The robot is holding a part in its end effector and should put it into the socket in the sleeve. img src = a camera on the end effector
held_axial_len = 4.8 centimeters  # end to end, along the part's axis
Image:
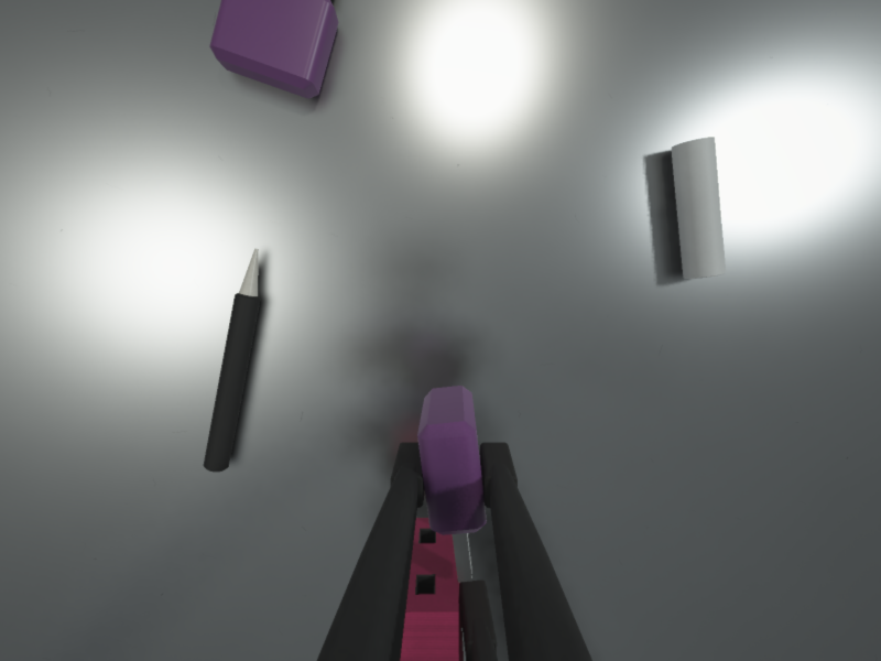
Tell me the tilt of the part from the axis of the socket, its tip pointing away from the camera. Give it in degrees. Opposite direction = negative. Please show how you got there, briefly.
Tip at [464, 550]
30 mm back along its center line: [453, 459]
If it were straight, that would be at [464, 459]
The difference has a component of 0.8 px away from the camera
At about 1.58 px/mm, that's 0.8 / 1.58 = 0.5 mm
Its rear end leans asin(0.5 / 30) = 1° that way, so its tip points toward the camera
Final answer: -1
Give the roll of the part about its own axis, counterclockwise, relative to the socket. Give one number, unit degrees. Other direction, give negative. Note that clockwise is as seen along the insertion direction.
-1
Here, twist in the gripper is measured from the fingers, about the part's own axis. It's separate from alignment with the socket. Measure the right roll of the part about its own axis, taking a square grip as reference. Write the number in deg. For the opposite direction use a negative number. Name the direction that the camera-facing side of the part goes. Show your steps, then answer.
Across its tip, its midline runs from [457, 551] to [470, 549]
Square in the fingers, that would run from [457, 551] to [470, 549]
So it's rolled about 0°
Final answer: 0
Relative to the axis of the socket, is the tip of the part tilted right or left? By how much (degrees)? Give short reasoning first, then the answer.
Tip at [464, 550]
30 mm back along its center line: [453, 459]
If it were straight, that would be at [464, 459]
The difference has a component of 11.1 px left
At about 3.39 px/mm, that's 11.1 / 3.39 = 3.3 mm
Its rear end leans asin(3.3 / 30) = 6° that way, so its tip points right
Final answer: Right, 6°
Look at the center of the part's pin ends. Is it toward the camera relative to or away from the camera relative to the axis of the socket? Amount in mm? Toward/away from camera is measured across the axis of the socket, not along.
Away, 1.0 mm
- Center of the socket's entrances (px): [426, 558]
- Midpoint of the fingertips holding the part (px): [453, 455]
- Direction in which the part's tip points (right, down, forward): [0.12, 0.98, 0.18]
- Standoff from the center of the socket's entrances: 1.8 mm
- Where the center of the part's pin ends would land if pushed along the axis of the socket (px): [464, 555]
